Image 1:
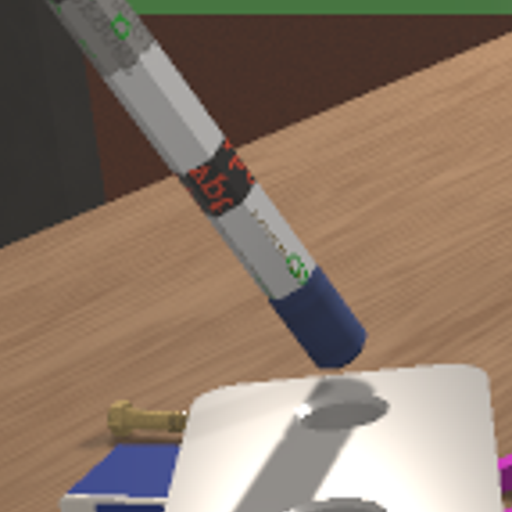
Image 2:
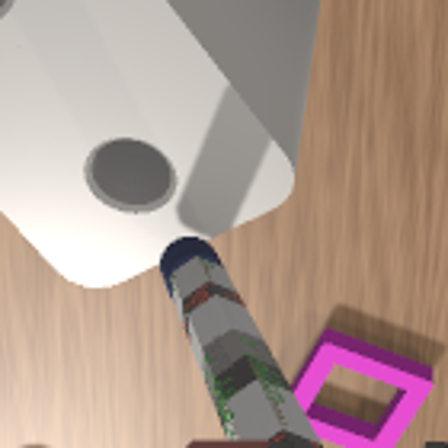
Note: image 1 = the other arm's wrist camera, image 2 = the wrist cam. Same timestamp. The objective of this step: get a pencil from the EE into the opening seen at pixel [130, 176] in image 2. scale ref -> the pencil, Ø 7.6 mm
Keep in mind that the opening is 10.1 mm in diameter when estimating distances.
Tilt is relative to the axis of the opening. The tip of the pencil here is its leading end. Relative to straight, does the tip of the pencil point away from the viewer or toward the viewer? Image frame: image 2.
away
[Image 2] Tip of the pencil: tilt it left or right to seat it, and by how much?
Right by 7.3°
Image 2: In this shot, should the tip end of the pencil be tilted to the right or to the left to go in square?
It should be tilted to the right.
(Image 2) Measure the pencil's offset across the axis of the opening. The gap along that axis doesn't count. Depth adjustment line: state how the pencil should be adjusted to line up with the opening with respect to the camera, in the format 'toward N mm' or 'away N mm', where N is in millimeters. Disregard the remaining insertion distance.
toward 10 mm
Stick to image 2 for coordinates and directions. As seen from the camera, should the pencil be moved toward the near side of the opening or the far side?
near
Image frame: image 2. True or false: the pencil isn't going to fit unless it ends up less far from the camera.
True
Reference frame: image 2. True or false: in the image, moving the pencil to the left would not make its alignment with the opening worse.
True
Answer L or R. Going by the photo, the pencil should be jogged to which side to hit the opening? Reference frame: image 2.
L
